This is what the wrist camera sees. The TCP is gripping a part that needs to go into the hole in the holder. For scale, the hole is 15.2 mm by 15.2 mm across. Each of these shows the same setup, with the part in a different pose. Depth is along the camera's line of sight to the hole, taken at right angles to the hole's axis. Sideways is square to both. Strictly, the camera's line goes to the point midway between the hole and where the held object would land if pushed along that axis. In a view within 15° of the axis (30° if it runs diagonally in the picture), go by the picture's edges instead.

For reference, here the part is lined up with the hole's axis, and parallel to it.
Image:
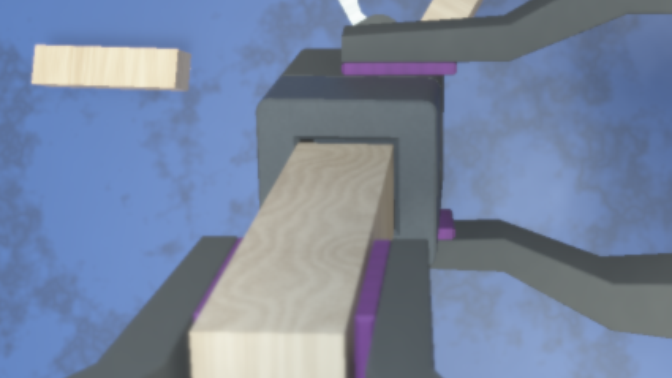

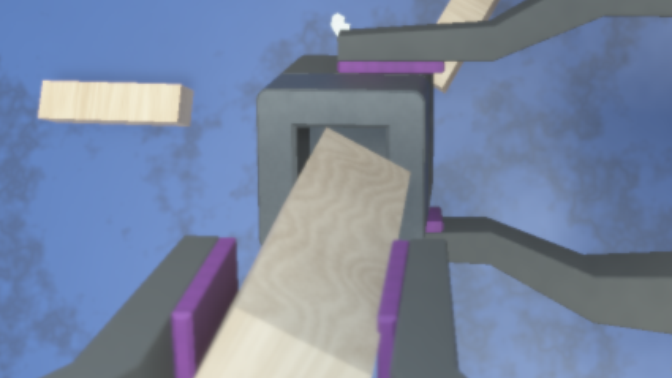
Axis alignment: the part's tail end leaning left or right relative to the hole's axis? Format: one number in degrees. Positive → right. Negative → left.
2

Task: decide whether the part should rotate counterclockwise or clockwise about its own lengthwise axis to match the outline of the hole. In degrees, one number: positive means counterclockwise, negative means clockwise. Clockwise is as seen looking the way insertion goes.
29

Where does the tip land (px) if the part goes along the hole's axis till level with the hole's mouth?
(355, 169)

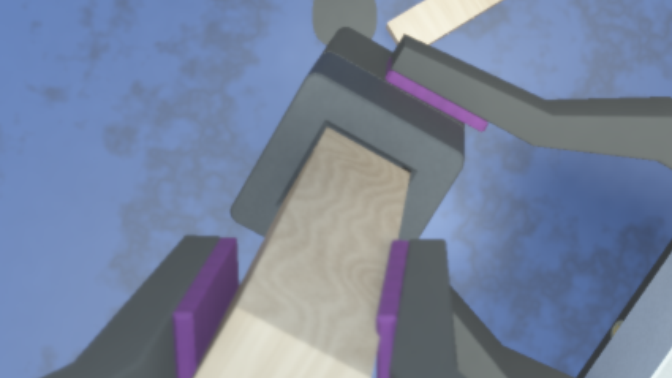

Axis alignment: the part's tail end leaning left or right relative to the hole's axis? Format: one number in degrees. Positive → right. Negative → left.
0

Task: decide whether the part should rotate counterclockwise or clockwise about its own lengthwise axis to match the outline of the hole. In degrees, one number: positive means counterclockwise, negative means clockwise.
0

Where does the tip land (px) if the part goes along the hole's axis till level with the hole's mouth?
(345, 188)

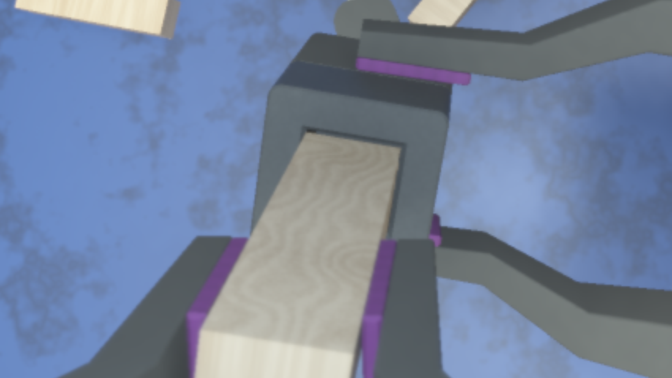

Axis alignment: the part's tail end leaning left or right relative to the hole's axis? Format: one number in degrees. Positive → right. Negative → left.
0

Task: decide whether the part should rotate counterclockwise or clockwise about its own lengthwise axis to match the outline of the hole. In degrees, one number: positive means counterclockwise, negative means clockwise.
0

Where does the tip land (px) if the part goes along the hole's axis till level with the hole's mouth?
(347, 183)

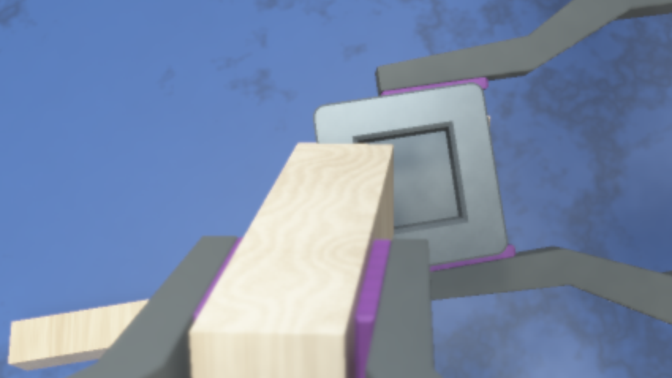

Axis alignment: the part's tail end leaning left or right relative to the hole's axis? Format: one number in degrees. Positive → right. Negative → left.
-4

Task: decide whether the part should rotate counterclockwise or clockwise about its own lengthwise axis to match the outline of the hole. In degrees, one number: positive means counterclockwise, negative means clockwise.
9

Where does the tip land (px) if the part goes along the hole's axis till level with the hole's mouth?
(347, 188)
